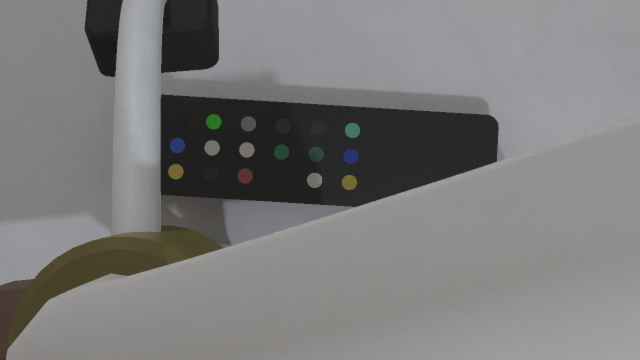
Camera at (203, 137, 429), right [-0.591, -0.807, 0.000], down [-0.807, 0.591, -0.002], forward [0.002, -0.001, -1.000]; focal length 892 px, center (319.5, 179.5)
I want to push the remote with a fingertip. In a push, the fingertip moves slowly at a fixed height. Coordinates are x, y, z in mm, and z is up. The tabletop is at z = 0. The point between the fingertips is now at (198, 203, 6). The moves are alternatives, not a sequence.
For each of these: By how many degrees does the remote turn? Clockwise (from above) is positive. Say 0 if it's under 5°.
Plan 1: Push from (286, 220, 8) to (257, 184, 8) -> 0
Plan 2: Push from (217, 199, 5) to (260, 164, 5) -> 27
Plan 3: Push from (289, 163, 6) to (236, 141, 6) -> -13
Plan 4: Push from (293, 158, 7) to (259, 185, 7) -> -18
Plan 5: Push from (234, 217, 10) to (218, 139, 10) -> 15
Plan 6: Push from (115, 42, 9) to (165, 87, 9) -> 0
